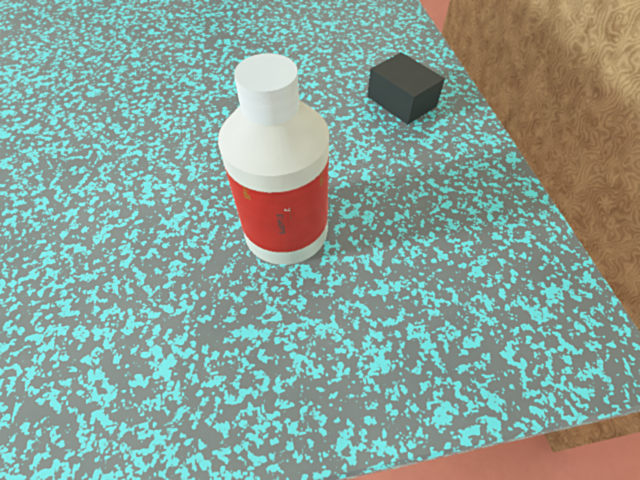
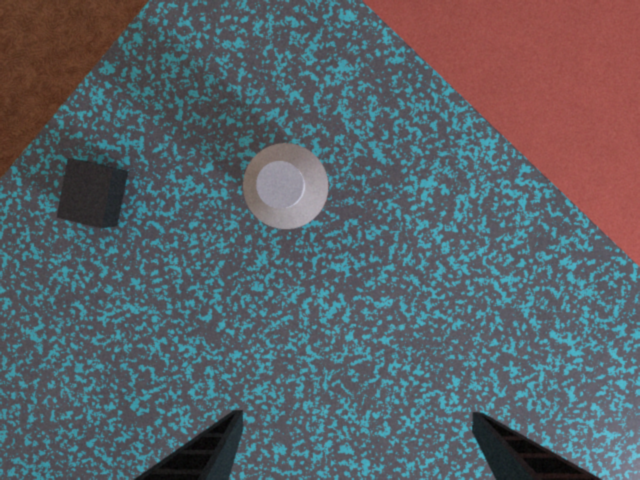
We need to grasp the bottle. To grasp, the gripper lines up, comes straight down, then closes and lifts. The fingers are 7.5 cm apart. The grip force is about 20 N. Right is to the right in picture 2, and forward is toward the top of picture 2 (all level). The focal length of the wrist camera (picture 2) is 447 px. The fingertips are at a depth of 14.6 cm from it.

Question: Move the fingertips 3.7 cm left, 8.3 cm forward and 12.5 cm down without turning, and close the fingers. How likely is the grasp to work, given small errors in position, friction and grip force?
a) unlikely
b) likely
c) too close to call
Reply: c

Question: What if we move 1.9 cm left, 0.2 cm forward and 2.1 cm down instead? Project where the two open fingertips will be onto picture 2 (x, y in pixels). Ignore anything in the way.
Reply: [202, 388] and [402, 390]

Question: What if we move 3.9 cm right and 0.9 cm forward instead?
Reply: [362, 394] and [594, 396]

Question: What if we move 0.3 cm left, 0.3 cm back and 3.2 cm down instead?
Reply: [251, 387] and [439, 389]

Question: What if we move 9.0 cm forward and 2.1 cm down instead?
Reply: [250, 150] and [461, 149]
